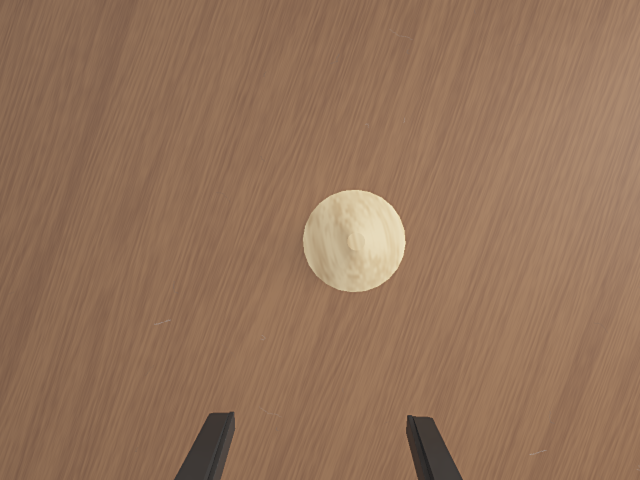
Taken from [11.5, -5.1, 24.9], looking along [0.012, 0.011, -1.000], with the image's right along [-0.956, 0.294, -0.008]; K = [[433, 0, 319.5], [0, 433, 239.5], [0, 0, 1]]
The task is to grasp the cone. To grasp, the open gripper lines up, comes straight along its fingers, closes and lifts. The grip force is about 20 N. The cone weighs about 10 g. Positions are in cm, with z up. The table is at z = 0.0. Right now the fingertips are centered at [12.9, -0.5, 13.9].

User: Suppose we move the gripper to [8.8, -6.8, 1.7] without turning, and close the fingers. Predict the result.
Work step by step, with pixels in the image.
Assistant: Open fingertips: [320, 189] and [402, 190]
Their height above the table: 1.7 cm
Way in: clear.
Between the pads: nothing. They close 1.5 cm to the side of it.
Answer: The fingers miss it, and close on air.

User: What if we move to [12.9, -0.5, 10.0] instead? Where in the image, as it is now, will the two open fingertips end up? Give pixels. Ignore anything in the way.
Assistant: [258, 371] and [384, 373]

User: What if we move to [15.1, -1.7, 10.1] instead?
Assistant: [188, 357] and [316, 360]

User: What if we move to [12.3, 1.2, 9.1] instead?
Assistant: [291, 402] and [411, 404]
